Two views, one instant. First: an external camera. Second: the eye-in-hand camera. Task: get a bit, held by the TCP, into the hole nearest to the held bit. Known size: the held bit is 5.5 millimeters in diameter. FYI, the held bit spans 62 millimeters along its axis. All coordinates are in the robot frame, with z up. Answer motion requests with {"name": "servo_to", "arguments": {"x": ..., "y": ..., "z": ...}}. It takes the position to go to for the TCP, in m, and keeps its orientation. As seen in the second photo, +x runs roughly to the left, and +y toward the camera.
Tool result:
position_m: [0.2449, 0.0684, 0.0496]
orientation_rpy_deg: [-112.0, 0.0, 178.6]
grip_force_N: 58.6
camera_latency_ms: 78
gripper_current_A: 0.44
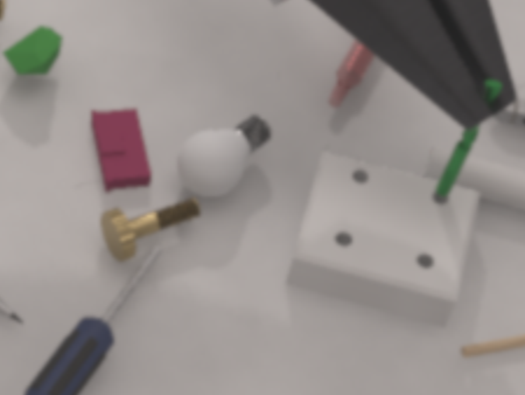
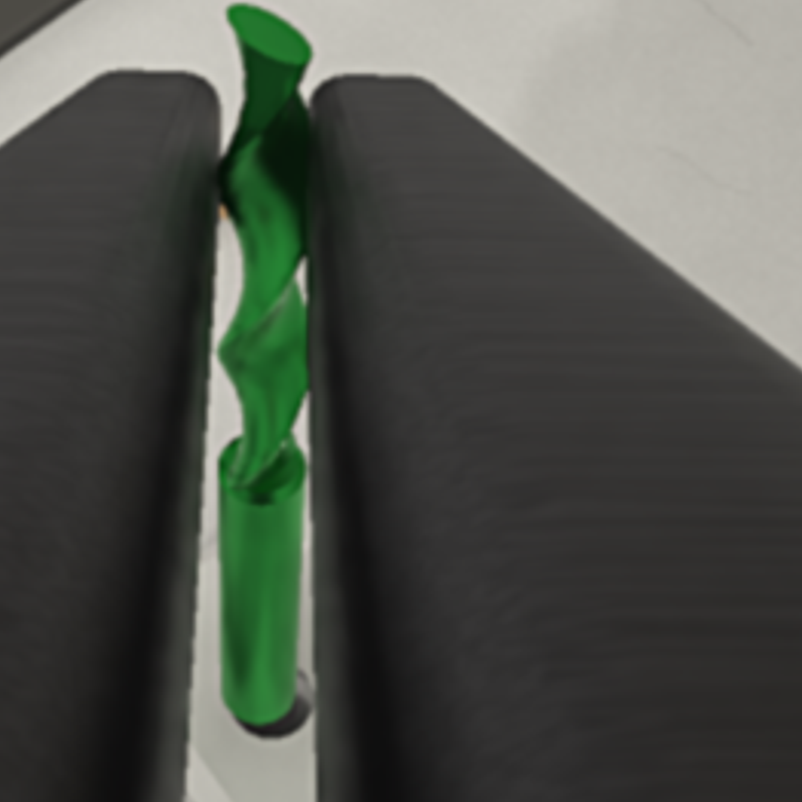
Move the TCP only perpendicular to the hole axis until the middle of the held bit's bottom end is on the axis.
{"name": "servo_to", "arguments": {"x": 0.2439, "y": 0.0678, "z": 0.0496}}
